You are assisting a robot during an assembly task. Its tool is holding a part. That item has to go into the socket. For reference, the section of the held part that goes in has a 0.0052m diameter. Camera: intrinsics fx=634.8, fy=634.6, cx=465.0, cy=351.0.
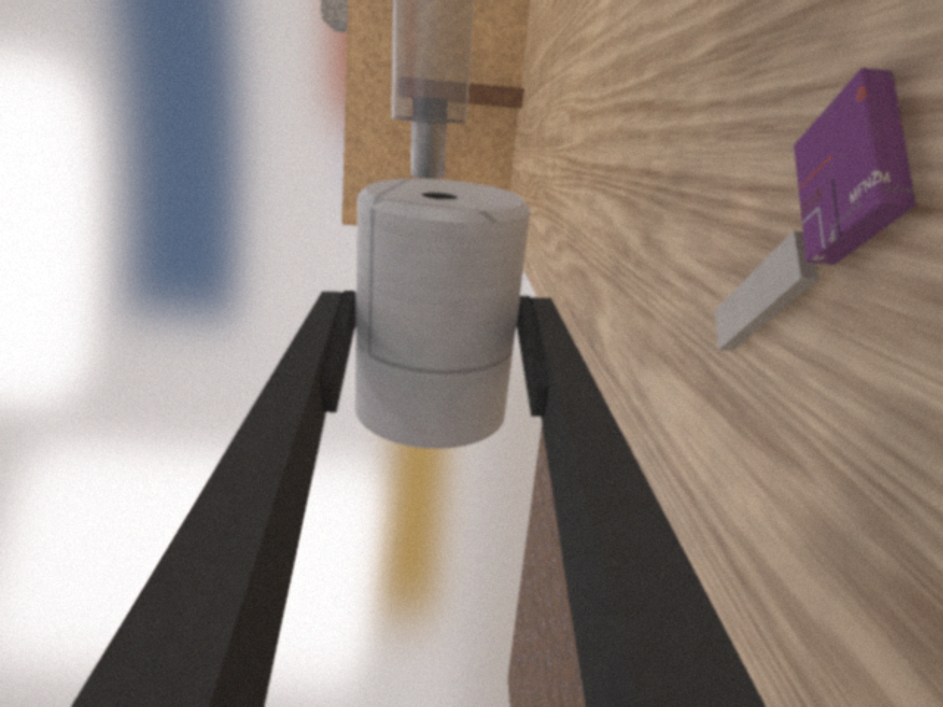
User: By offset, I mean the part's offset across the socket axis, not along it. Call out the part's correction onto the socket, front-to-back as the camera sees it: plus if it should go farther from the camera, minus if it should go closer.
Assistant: +8 mm
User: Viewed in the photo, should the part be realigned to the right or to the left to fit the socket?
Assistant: Right
